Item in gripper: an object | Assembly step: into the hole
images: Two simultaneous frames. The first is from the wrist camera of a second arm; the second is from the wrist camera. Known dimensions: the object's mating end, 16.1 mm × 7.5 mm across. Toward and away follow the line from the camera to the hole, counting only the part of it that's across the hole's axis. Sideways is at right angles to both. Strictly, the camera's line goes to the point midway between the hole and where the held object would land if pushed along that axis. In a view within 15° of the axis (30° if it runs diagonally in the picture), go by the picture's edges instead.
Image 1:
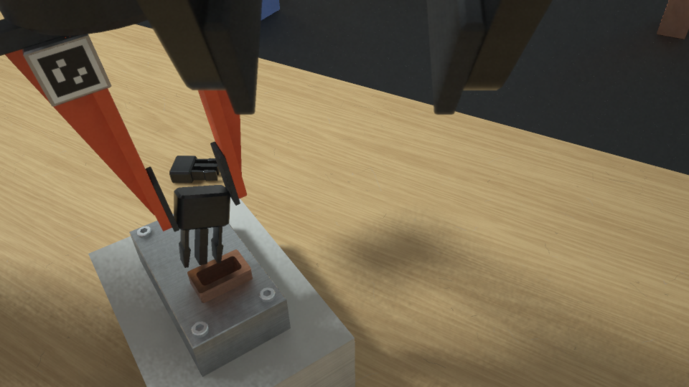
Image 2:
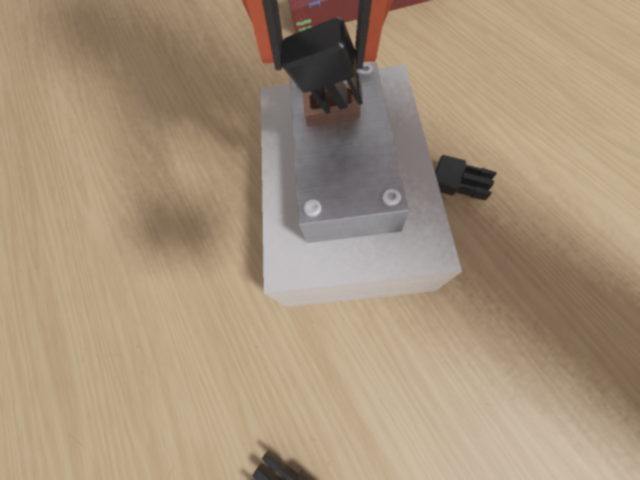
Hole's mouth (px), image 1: [219, 270]
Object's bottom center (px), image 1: [200, 261]
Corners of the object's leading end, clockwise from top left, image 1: [180, 259], [215, 254], [221, 262], [184, 268]
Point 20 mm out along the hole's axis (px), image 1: [210, 235]
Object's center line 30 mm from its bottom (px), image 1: [202, 191]
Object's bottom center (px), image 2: [343, 99]
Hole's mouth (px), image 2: [330, 98]
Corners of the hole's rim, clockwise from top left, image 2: [308, 94], [350, 87], [353, 103], [310, 110]
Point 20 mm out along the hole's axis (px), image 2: [325, 50]
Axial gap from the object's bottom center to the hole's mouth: 0.0036 m
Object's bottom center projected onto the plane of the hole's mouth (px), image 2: [344, 107]
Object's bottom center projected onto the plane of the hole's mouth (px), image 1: [202, 267]
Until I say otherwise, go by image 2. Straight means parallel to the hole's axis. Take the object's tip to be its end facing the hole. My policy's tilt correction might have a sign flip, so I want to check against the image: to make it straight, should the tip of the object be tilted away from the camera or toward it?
The tip should be tilted toward the camera.
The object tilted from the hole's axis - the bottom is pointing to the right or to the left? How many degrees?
Right, 17°
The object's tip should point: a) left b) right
a
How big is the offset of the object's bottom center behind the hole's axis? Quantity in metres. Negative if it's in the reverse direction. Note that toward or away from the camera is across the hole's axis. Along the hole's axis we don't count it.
-0.0054
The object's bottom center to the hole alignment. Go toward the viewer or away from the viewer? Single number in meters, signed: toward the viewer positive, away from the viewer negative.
-0.0054
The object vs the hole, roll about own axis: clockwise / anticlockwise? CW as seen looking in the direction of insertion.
Clockwise
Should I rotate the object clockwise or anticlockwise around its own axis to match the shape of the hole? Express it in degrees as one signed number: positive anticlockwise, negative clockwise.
6
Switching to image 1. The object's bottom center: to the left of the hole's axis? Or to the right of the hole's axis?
Left
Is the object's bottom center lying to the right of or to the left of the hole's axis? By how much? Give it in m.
Left, 0.0059 m
